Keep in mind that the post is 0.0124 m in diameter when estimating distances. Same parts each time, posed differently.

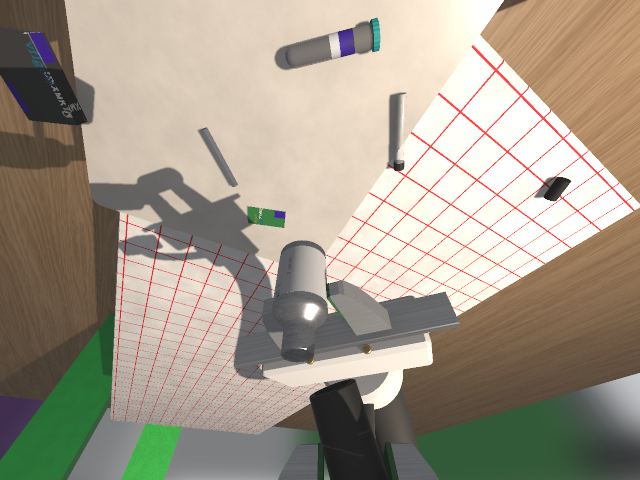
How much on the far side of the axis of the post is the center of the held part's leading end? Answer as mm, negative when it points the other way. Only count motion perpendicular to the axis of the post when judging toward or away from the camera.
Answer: -3
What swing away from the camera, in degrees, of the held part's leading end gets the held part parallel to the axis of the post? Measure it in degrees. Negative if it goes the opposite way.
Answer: +23.0
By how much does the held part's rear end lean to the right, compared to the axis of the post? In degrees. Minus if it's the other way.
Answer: +17.6

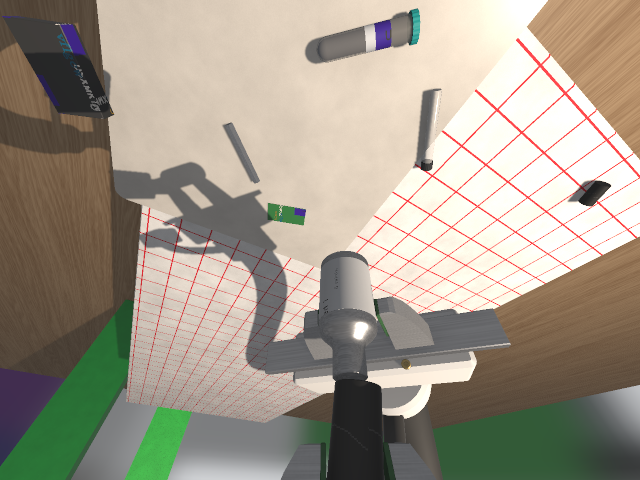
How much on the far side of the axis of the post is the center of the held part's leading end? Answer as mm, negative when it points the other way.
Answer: +1
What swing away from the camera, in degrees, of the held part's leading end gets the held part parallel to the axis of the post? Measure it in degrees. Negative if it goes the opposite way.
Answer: +4.8
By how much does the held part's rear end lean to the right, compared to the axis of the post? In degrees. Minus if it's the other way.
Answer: -6.5

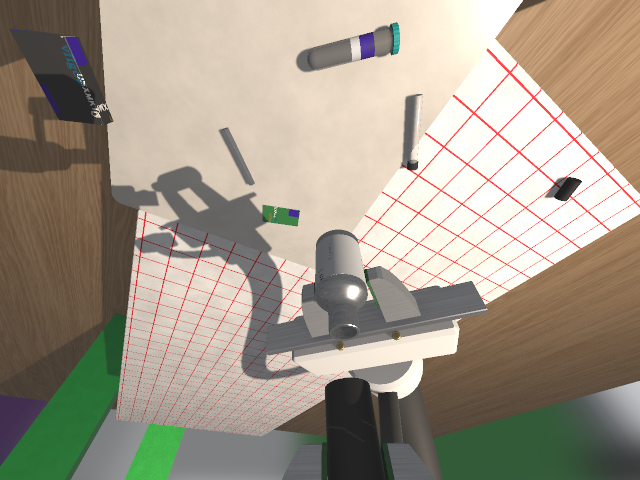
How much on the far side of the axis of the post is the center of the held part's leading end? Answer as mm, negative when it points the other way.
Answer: +5
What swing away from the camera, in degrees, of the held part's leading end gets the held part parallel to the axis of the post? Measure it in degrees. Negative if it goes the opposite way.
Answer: -1.8
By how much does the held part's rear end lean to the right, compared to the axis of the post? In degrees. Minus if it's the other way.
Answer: +1.4

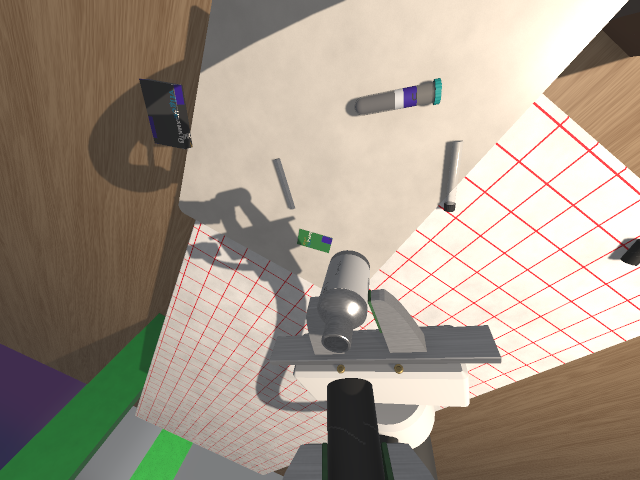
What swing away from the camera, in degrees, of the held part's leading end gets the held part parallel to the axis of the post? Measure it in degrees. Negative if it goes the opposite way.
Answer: +8.7
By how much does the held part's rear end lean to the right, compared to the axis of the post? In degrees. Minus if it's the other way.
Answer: +11.8

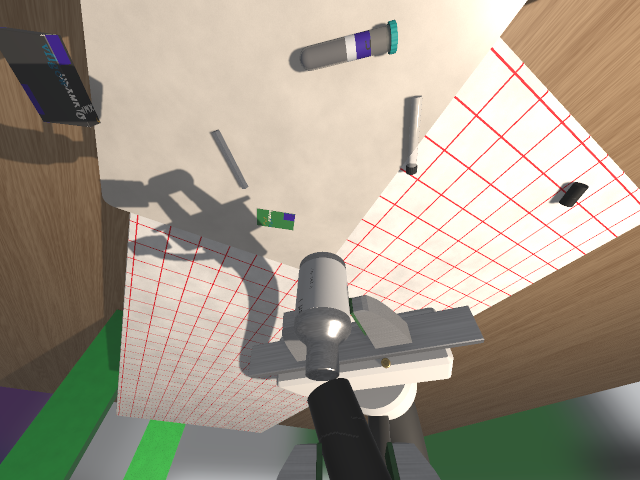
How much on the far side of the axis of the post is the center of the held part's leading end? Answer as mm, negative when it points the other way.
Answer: +3
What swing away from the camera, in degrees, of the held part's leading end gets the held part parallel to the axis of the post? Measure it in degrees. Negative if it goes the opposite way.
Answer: -5.5
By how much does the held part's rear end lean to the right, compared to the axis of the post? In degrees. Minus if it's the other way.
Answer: +20.6

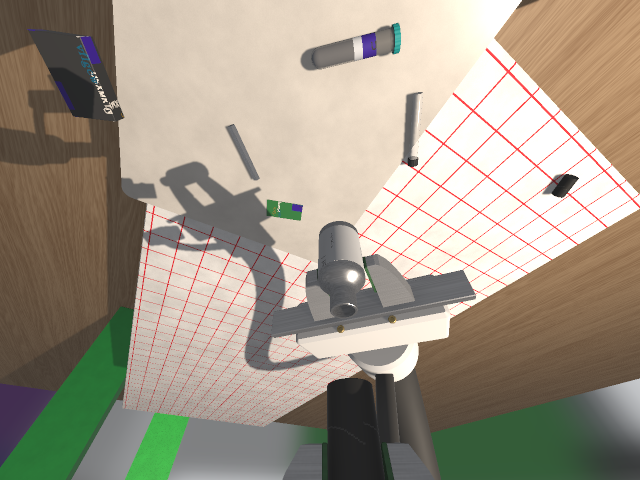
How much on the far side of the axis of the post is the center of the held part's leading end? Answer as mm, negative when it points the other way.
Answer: 0
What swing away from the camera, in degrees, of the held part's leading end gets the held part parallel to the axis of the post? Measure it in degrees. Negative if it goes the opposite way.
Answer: 0.0
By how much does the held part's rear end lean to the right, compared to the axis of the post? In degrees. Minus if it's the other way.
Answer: 0.0

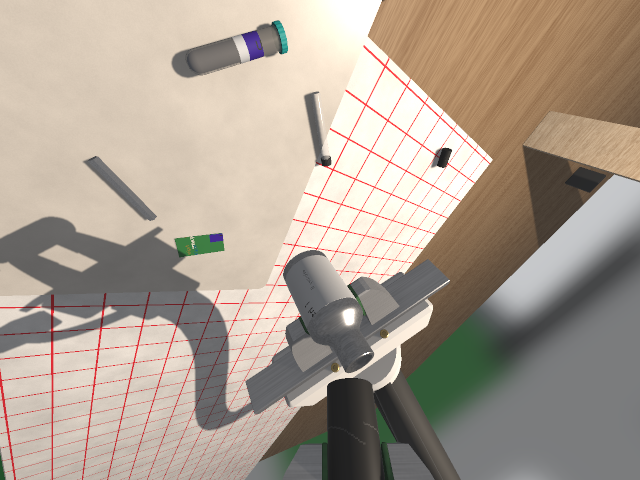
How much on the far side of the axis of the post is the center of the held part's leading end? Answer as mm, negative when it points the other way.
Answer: +3
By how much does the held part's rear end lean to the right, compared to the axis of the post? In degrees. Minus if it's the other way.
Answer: -25.0

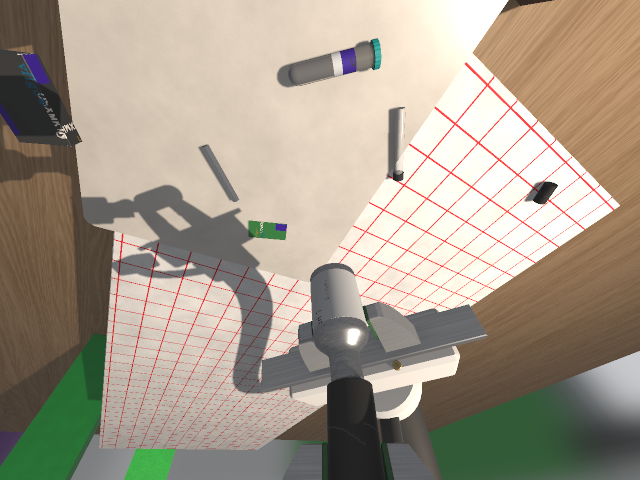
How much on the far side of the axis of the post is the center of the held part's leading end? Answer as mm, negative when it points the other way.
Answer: -4
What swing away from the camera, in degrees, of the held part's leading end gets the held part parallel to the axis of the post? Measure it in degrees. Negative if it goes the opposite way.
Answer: +0.8
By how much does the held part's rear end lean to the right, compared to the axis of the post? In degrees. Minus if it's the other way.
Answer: -5.1
